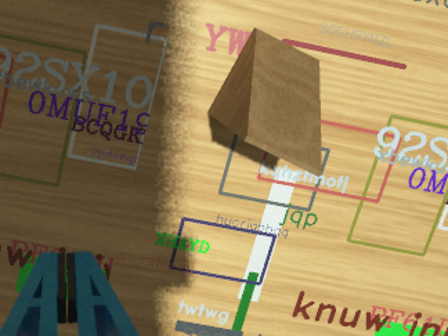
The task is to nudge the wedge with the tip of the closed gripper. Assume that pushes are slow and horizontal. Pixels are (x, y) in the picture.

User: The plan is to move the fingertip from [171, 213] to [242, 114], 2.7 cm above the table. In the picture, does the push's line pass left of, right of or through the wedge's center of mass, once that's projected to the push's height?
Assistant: Left of it

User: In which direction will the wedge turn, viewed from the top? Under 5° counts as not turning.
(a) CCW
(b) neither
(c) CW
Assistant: c
